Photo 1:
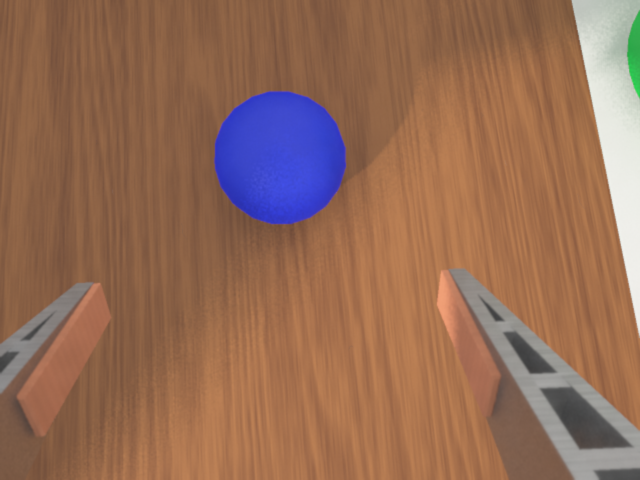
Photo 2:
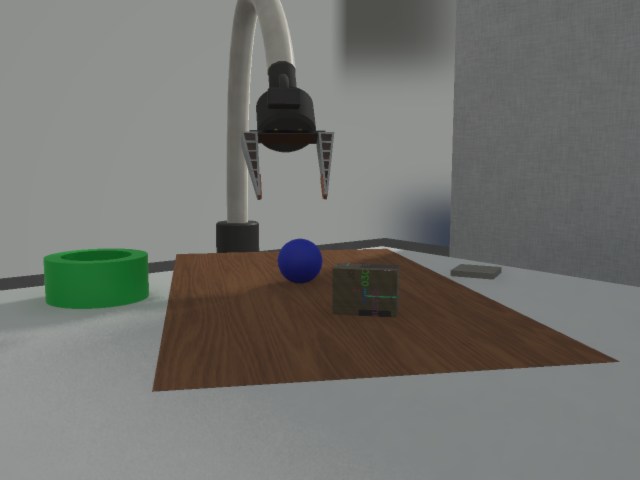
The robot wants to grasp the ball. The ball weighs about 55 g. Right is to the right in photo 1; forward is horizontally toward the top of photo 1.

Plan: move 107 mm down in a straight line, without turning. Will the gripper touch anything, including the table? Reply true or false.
true
